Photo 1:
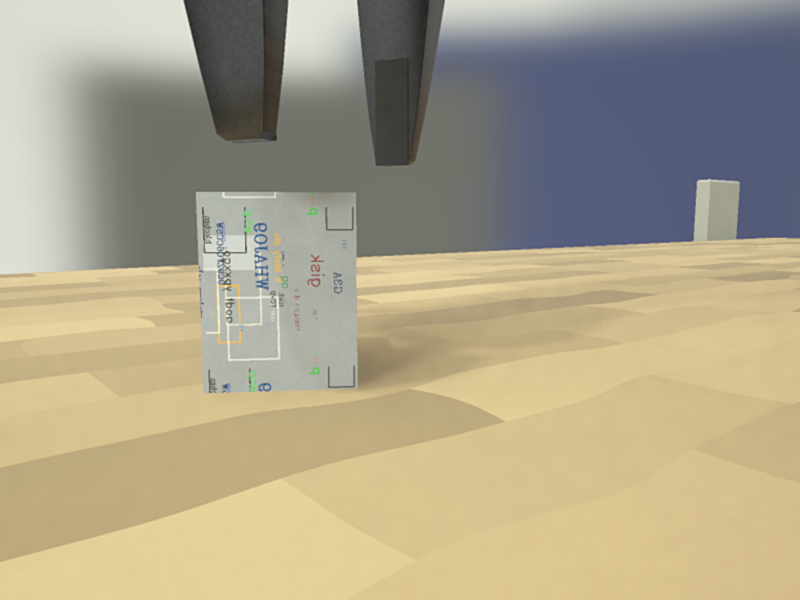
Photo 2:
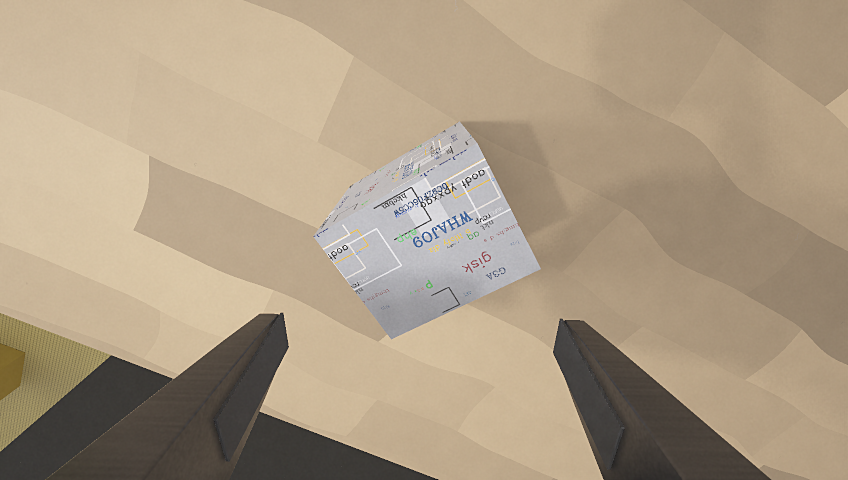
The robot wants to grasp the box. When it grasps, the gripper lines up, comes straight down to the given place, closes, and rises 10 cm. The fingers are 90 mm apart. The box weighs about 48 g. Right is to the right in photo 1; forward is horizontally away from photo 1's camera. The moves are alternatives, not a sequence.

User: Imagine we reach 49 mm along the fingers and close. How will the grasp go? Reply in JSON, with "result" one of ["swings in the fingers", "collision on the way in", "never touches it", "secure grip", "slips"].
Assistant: {"result": "slips"}

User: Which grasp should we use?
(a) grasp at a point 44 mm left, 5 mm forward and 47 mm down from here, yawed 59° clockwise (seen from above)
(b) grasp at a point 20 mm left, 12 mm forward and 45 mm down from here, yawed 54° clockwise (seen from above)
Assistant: (b)

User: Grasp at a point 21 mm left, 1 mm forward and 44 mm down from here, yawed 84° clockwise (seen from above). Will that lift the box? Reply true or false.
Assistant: true
